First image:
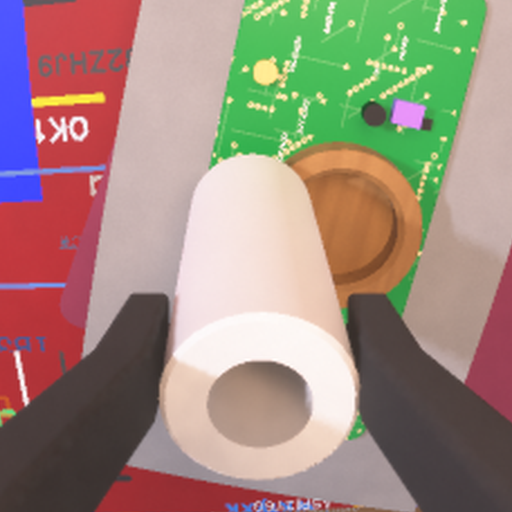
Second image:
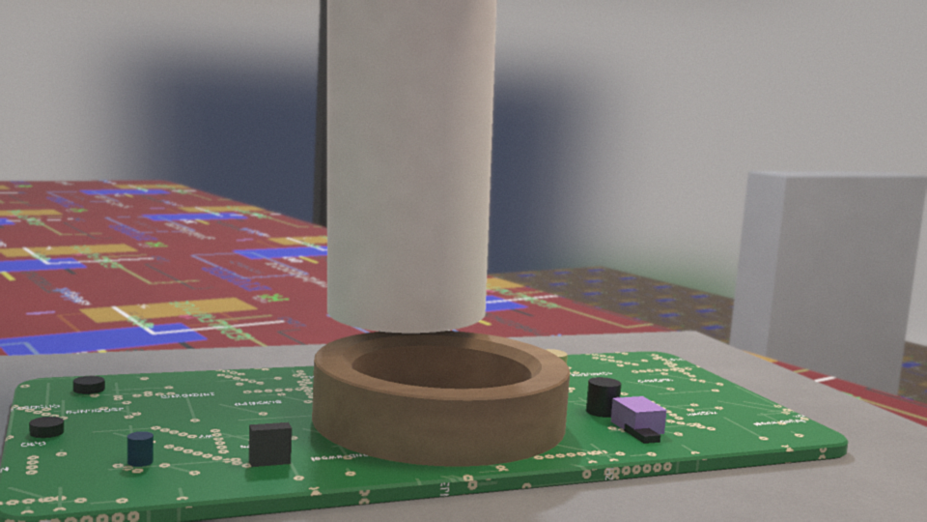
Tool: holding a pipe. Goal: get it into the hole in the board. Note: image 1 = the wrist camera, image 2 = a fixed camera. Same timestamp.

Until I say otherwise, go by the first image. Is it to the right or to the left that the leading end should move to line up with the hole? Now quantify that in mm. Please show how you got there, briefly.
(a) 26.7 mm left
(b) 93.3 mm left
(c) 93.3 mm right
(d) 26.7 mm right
Leading end at (251, 212), hole at (340, 232)
Gap along the axis ≈ 3.8 mm
Pushed straight in, it lands at (251, 208)
Its miss has a component of 84.7 px to the left
Scale that way ≈ 3.17 px/mm
Offset = 84.7 / 3.17 = 26.7 mm
Answer: d
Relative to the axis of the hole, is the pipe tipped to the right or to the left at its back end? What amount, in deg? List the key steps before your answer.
Leading end at (251, 212)
50 mm back along its center line: (254, 279)
If it were straight, that would be at (249, 269)
The difference has a component of 3.1 px to the right
At about 4.03 px/mm, that's 3.1 / 4.03 = 0.8 mm
Its back end leans asin(0.8 / 50) = 1° that way, so its leading end points to the left
Answer: right, 1°
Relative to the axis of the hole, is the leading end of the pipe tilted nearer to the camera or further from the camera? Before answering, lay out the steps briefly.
If it were straight, the pipe would be seen about 16° from end-on
It's seen about 19° from end-on
Its back end leans 19 - 16 = 3° further from the camera, so its leading end points nearer to the camera
Answer: nearer
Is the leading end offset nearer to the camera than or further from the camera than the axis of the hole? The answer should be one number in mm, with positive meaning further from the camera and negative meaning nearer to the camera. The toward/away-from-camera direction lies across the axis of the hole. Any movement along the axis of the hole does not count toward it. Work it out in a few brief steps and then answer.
The first image: leading end at (251, 212), hole at (340, 232)
The second image: leading end at (406, 310), hole at (442, 359)
Let g be the gap along the axis, d the offset away from the first image's camera, and s the offset to the right in the first image
s ≈ -26.7 mm
In the first image it looks -14.5 mm out along the axis: 0.32 g + 0.93 d + 0.16 s = -14.5
In the second image it looks 11.0 mm out along the axis: 0.97 g - 0.18 d - 0.19 s = 11.0
Solving: g = 3.8 mm, d = -12.3 mm
Answer: -12.3
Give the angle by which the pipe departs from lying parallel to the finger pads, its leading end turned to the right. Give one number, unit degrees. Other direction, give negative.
-1
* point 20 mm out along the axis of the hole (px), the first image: (347, 253)
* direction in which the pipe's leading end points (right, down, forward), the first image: [-0.02, -0.34, 0.94]
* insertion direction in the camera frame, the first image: [0.00, -0.29, 0.96]
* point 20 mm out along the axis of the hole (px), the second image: (447, 265)
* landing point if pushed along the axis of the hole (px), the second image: (405, 326)
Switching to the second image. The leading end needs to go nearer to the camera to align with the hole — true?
yes
